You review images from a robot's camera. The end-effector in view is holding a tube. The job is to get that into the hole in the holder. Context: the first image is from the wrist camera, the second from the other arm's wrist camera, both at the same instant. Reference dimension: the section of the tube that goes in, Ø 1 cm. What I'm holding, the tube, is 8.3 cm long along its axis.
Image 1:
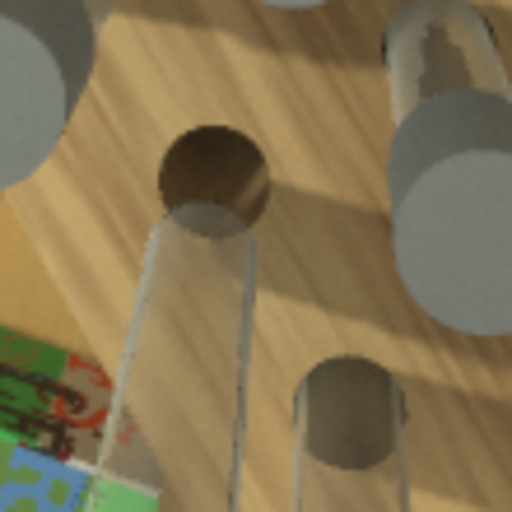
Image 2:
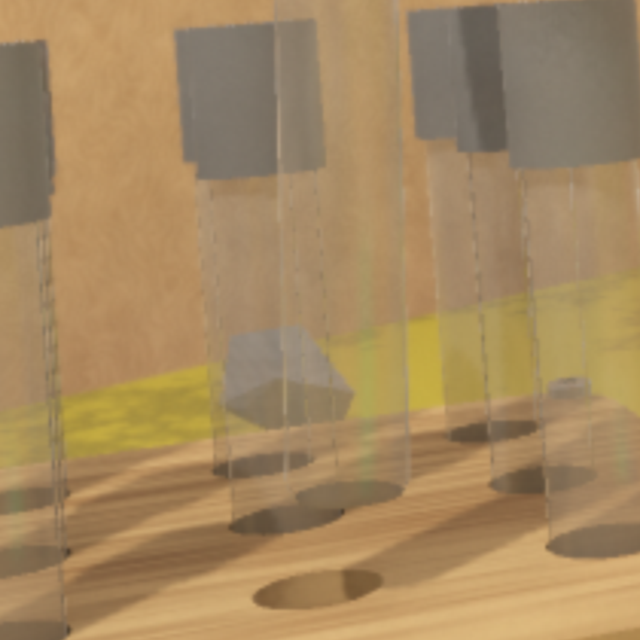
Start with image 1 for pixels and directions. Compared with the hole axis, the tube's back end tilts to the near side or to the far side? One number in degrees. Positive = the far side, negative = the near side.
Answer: 2

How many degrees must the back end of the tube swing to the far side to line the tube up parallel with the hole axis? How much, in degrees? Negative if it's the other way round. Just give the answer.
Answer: -2

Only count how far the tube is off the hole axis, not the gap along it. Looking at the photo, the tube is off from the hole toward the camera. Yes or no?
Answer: No

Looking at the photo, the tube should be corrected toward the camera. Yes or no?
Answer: Yes

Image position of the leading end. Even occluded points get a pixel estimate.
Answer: (202, 251)

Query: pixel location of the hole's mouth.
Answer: (214, 181)

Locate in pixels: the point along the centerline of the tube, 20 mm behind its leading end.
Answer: (185, 366)

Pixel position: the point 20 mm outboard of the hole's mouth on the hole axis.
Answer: (197, 267)

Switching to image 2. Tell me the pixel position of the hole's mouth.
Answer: (318, 589)

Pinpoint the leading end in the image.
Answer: (348, 494)

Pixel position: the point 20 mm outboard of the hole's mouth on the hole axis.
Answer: (300, 343)

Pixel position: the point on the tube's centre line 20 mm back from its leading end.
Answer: (342, 246)

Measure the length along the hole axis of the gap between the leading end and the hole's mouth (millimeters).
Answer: 7.8

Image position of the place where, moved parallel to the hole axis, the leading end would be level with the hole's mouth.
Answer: (355, 590)

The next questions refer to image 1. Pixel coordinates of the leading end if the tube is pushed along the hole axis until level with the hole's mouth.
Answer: (209, 219)
